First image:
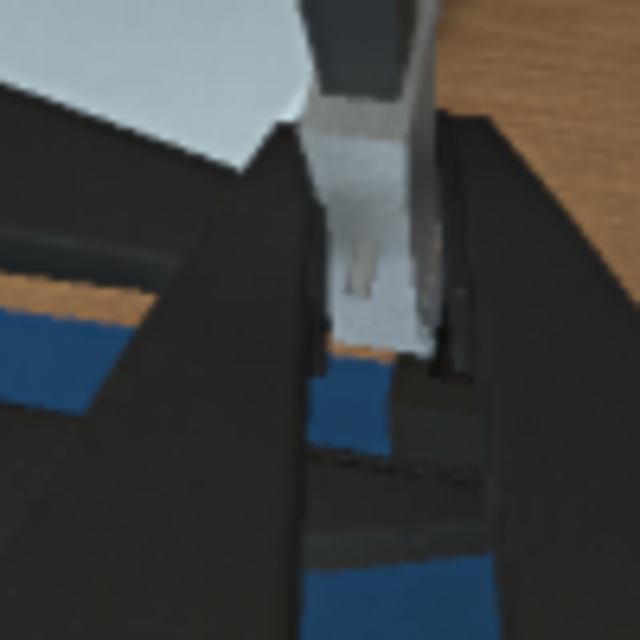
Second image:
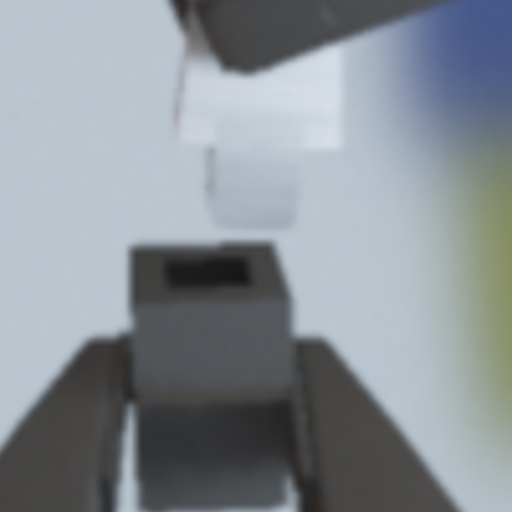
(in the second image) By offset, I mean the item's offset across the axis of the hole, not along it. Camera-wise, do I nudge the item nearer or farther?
farther
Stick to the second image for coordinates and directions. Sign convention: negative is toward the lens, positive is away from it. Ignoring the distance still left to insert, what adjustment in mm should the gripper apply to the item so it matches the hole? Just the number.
6.8
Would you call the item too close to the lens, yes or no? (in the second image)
Yes
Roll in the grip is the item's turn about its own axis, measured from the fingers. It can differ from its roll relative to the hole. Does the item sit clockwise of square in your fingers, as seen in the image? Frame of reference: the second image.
Yes
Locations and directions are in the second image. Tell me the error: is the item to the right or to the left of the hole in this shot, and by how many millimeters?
To the right, 4.1 millimeters
